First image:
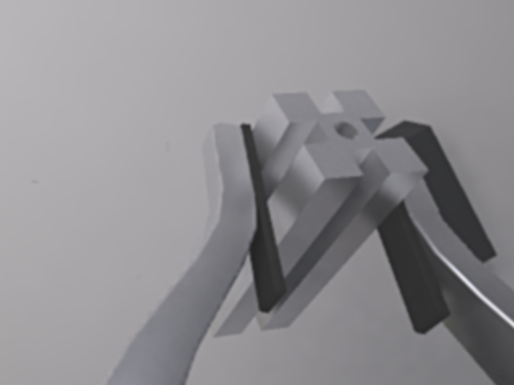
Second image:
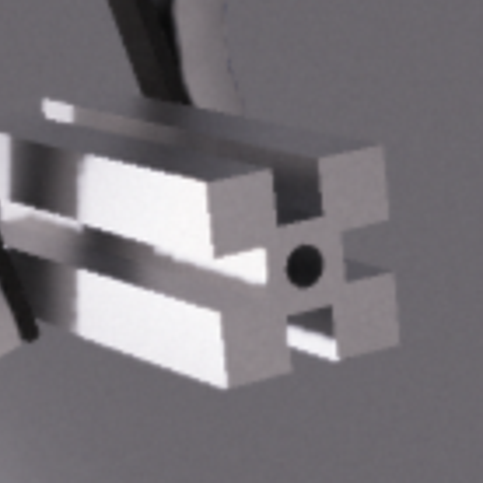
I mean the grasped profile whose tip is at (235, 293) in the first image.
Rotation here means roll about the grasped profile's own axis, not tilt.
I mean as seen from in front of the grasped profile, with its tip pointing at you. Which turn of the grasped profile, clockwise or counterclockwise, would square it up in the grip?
Counterclockwise
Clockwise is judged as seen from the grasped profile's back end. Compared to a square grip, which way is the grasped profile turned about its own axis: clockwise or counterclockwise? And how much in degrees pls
15° counterclockwise
